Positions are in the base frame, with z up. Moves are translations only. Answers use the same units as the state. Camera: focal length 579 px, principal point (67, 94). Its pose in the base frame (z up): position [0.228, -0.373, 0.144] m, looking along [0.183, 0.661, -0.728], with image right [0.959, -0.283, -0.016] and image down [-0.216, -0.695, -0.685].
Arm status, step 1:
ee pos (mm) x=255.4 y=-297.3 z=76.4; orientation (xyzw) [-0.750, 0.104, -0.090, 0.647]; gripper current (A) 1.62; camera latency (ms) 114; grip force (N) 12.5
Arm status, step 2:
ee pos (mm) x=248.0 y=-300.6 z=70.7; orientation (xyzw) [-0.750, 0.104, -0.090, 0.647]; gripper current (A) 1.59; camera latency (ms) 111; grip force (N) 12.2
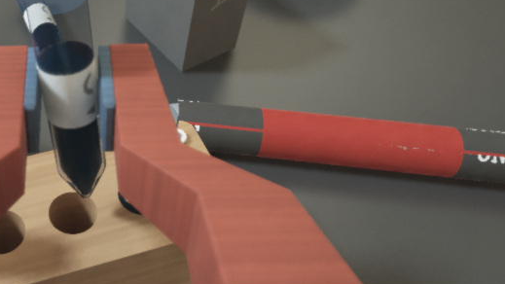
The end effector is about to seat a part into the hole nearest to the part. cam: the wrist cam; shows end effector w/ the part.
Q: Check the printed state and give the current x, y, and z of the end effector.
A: x=248.0 y=-300.6 z=70.7
